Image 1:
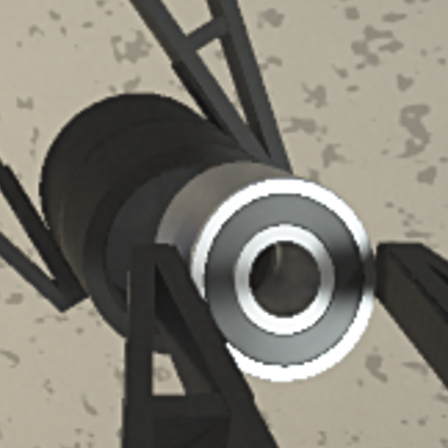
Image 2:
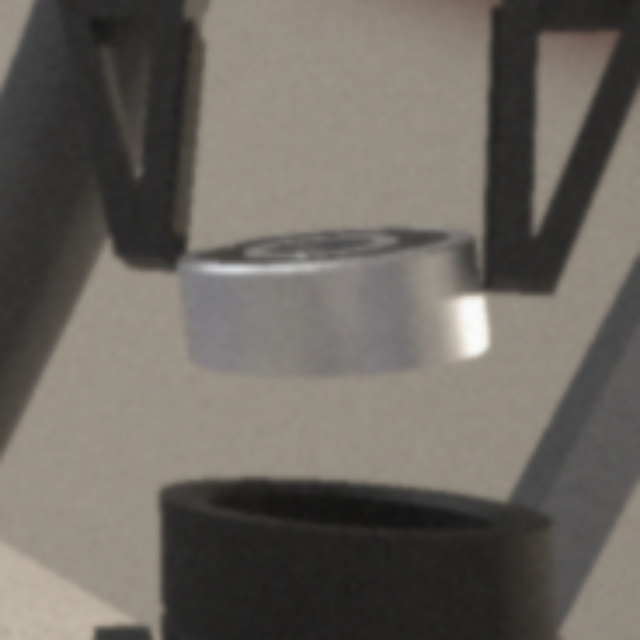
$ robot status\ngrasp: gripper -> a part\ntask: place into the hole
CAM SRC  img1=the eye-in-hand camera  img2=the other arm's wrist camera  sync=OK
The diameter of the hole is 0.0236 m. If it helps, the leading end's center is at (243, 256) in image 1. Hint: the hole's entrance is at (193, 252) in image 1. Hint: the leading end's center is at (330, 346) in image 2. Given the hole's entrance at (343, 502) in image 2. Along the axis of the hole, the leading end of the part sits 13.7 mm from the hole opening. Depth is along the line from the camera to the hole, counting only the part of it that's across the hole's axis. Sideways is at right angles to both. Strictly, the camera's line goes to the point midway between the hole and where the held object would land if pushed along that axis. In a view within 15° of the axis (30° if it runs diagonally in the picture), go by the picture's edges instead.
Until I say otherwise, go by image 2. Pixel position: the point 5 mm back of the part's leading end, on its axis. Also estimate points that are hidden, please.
(323, 287)
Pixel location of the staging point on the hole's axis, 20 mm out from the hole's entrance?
(337, 273)
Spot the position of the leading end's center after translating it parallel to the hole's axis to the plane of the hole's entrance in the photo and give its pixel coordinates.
(335, 513)
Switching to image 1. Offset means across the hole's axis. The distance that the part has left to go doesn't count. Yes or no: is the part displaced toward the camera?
Yes
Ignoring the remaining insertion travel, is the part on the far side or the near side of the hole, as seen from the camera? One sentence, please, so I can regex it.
It is on the near side.
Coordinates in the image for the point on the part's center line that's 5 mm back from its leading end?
(267, 269)
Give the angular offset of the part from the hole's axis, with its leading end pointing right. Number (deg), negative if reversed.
-10
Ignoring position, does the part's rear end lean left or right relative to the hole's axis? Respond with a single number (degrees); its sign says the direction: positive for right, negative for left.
10
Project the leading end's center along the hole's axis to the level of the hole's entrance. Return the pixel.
(195, 207)
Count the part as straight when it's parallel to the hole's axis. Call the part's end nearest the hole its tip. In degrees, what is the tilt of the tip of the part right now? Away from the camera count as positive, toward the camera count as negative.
+5°
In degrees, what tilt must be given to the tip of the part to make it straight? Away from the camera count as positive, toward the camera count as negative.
-5°
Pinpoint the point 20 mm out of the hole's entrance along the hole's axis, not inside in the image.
(267, 335)
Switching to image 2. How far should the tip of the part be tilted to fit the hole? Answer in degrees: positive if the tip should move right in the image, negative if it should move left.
-5°
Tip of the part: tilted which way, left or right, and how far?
5° to the right
